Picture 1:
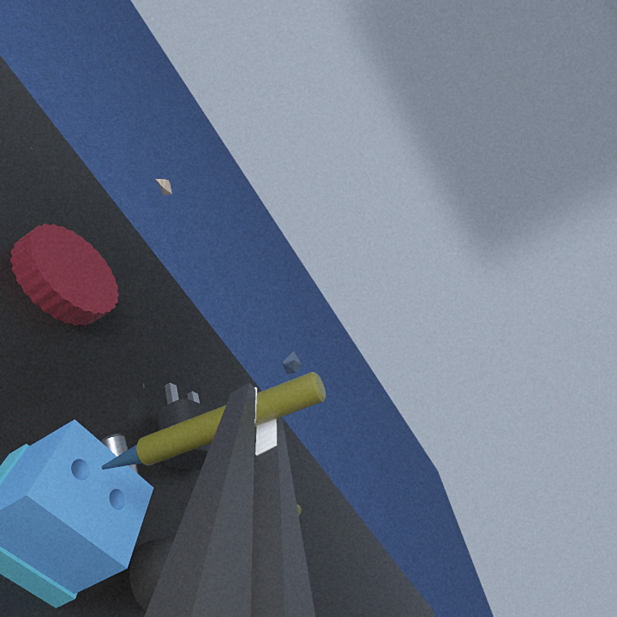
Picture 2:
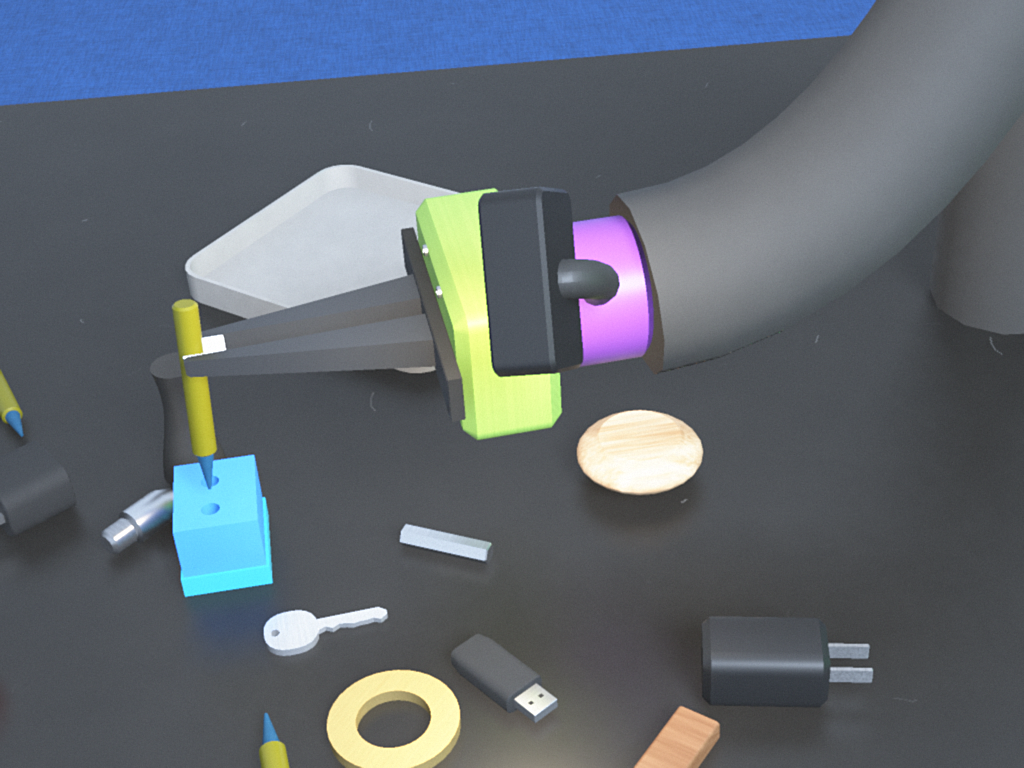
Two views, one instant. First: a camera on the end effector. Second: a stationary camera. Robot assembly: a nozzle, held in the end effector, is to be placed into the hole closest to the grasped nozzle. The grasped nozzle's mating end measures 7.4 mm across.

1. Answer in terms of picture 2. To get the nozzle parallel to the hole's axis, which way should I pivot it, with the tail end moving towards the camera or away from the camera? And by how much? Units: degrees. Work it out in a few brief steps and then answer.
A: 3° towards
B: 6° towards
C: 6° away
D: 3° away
Leading end at [209, 488]
50 mm back along its center line: [195, 385]
If it were straight, that would be at [189, 393]
The difference has a component of 7.4 px away from the camera
At about 1.37 px/mm, that's 7.4 / 1.37 = 5.4 mm
Its tail end leans asin(5.4 / 50) = 6° that way, so its leading end points towards the camera
Final answer: B
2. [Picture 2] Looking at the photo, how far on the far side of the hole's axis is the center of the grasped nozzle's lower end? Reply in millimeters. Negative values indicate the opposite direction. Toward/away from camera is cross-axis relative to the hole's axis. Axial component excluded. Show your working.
Picture 2: leading end at [209, 488], hole at [210, 508]
Picture 1: leading end at [102, 467], hole at [80, 469]
Let g be the gap along the axis, d the offset away from picture 2's camera, and s the offset to the right in picture 2
s ≈ 1.6 mm
In picture 2 it looks 8.4 mm out along the axis: 0.79 g + 0.62 d = 8.4
In picture 1 it looks 3.4 mm across the axis (down is positive): 0.82 d + 0.58 s = 3.4
Solving: g = 8.3 mm, d = 3.0 mm
Final answer: 3.0
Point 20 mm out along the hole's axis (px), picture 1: [122, 446]
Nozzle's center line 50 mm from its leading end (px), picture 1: [222, 422]
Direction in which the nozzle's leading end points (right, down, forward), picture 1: [-0.90, 0.38, 0.20]
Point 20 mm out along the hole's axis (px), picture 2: [202, 472]
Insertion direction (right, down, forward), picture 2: [0.05, 0.81, 0.58]
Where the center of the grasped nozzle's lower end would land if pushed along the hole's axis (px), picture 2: [213, 503]
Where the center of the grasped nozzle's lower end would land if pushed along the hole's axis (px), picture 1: [85, 477]
